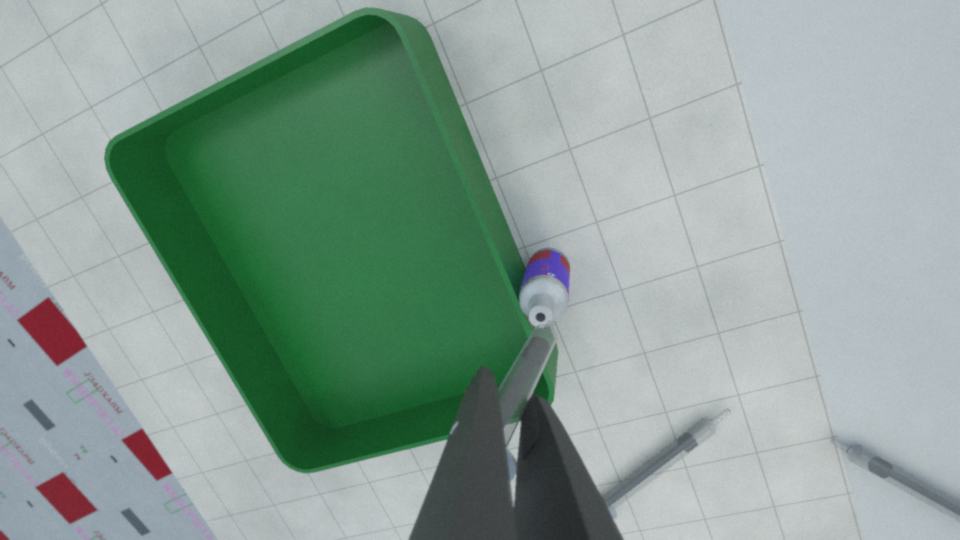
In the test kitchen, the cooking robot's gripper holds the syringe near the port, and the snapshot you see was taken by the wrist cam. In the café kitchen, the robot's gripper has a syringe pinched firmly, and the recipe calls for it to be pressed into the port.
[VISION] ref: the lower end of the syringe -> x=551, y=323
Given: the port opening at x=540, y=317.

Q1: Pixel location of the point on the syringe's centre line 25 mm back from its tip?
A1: x=538, y=348
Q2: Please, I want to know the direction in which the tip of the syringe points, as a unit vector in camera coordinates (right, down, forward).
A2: [0.30, -0.25, 0.92]
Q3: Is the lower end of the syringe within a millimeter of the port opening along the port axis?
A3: No
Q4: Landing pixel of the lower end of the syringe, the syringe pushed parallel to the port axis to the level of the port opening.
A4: x=551, y=316
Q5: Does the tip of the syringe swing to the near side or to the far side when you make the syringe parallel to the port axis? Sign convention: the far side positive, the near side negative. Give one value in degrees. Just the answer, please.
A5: -5
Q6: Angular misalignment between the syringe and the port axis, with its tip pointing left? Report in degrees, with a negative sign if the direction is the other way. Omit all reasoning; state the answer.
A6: -8
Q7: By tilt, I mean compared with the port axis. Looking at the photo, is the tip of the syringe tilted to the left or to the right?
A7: To the right.
